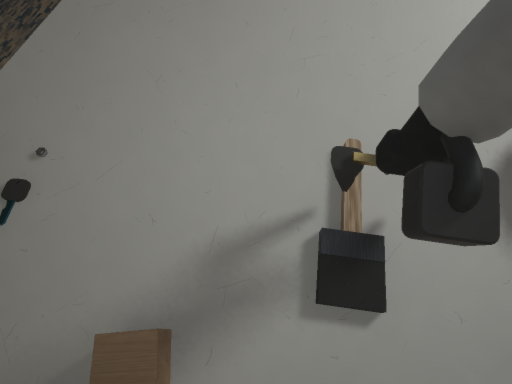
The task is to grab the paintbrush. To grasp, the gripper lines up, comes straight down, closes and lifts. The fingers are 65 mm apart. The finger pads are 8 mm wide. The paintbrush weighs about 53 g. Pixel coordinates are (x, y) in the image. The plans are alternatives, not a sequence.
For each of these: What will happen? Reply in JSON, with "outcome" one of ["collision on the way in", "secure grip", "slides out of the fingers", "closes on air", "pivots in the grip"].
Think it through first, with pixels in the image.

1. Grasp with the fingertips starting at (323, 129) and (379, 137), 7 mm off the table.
Way in: clear.
Between the pads: nothing. They close 7 mm to the side of it.
Answer: {"outcome": "closes on air"}

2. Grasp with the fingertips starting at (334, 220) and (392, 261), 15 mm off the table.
Way in: clear.
Between the pads: nothing. They close 2 mm short of it.
Answer: {"outcome": "closes on air"}

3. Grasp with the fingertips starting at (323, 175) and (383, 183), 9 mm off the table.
Way in: clear.
The fingers overlap it by 3 mm from their tips.
Width at the pads: 17 mm
Once gripped, the pads press on it head-on.
Weight: about 53 g
Center of mass: (351, 237), 64 mm horizontally from the middle of where it's gripped
The pads can hold that.
Answer: {"outcome": "secure grip"}

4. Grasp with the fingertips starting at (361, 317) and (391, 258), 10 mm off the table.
Way in: clear.
The fingers overlap it by 2 mm from their tips.
They meet a corner or a slope.
That's too steep for friction to hold.
Answer: {"outcome": "slides out of the fingers"}

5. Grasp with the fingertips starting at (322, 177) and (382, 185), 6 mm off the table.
Way in: clear.
The fingers overlap it by 6 mm from their tips.
Width at the pads: 17 mm
Once gripped, the pads press on it head-on.
Weight: about 53 g
Center of mass: (351, 237), 63 mm horizontally from the middle of where it's gripped
The pads can hold that.
Answer: {"outcome": "secure grip"}

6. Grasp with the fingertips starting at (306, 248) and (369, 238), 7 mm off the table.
Way in: a finger hits the paintbrush at (371, 234).
Answer: {"outcome": "collision on the way in"}

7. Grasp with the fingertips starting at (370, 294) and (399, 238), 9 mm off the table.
Way in: a finger hits the paintbrush at (374, 297).
Answer: {"outcome": "collision on the way in"}

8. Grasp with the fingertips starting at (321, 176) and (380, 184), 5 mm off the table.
Way in: clear.
The fingers overlap it by 7 mm from their tips.
Width at the pads: 17 mm
Once gripped, the pads press on it head-on.
Weight: about 53 g
Center of mass: (351, 237), 65 mm horizontally from the middle of where it's gripped
The pads can hold that.
Answer: {"outcome": "secure grip"}
